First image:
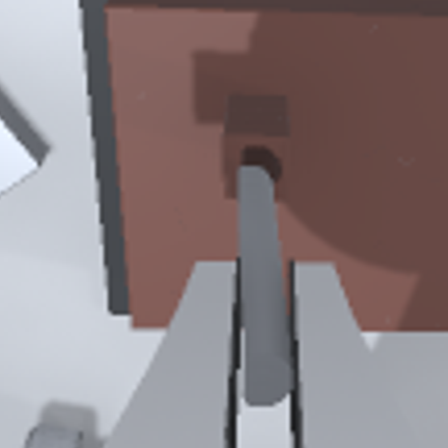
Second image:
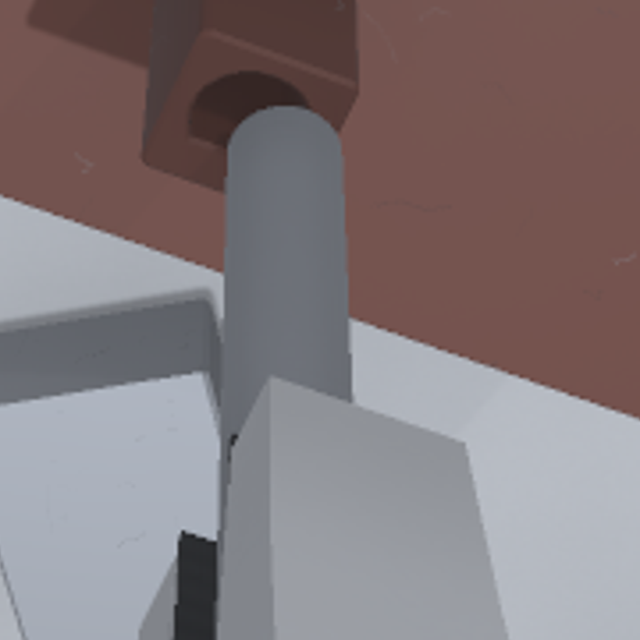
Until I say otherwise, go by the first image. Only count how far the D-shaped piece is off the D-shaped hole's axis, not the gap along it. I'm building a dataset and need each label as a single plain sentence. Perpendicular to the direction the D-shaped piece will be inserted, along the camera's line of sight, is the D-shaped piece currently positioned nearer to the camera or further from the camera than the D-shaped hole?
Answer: It is positioned further from the camera.
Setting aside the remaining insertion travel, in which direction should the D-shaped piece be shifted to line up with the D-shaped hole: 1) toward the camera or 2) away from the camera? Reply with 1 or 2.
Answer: 1
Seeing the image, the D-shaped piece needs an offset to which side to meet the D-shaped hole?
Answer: The right
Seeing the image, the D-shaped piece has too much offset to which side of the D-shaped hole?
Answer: The left
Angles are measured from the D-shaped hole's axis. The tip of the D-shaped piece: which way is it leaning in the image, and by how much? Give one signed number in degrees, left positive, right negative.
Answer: 2°
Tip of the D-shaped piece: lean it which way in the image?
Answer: Right
